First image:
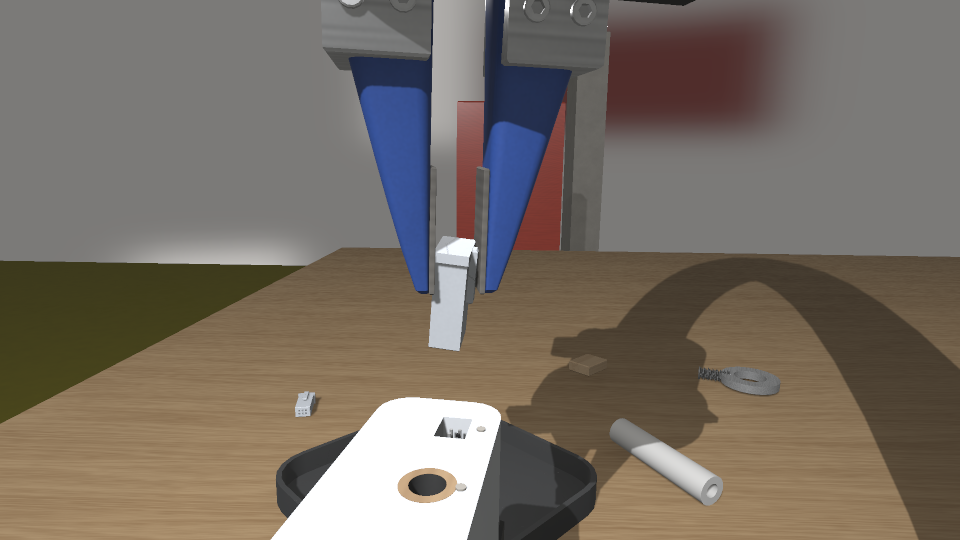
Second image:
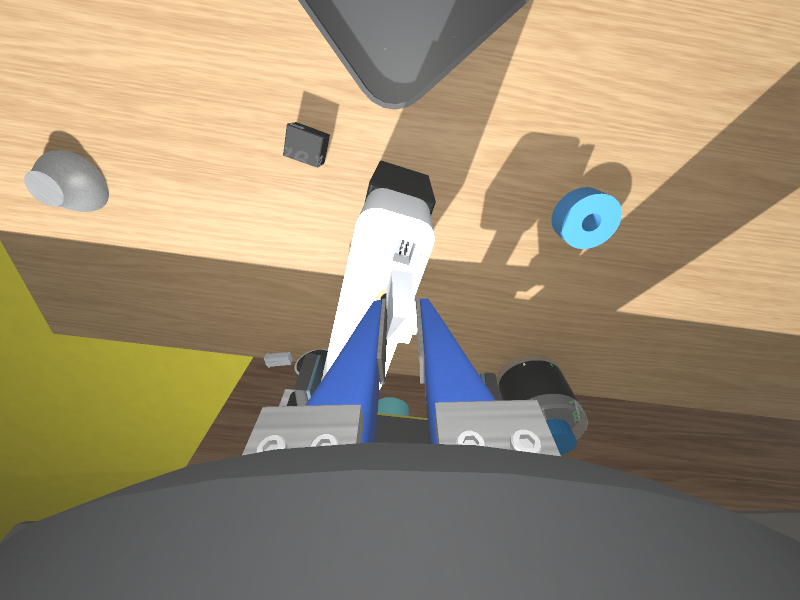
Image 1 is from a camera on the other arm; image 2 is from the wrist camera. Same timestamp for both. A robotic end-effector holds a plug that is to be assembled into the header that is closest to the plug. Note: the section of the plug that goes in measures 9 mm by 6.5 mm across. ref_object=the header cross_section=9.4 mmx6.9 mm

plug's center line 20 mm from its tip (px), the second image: [401, 326]
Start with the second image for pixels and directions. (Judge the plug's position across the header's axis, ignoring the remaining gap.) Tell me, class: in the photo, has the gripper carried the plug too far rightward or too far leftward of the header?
It has carried it too far leftward.
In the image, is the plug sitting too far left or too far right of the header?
Left
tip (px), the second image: [398, 281]
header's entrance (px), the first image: [453, 427]
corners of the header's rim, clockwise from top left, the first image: [443, 416], [472, 419], [464, 439], [433, 436]
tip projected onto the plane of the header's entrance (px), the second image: [400, 255]
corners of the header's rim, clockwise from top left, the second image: [398, 238], [416, 243], [408, 265], [392, 260]
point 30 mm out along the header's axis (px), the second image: [402, 291]
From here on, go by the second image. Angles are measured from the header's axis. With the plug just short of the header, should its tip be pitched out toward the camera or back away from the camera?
Back away from the camera
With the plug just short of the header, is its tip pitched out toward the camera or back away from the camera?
Out toward the camera
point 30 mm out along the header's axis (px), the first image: [454, 297]
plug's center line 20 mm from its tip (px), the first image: [455, 252]
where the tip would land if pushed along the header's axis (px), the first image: [447, 430]
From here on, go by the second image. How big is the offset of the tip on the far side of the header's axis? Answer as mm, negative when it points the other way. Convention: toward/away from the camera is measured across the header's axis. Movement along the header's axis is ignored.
1.3
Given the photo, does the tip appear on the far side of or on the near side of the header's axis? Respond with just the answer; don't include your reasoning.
far side
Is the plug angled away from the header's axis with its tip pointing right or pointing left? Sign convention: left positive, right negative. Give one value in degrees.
4
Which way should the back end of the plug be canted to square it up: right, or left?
It should be canted left.
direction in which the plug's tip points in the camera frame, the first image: [-0.10, 0.92, 0.37]
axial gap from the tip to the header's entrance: 21.0 mm
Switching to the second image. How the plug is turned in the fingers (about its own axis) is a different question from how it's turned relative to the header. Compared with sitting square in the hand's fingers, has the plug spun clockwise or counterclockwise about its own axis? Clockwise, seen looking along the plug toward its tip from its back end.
clockwise
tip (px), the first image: [447, 339]
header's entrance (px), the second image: [403, 252]
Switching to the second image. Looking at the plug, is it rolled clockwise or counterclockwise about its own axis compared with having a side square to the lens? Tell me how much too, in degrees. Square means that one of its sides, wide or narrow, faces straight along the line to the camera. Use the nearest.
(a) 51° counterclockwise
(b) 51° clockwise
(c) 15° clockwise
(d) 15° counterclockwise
c
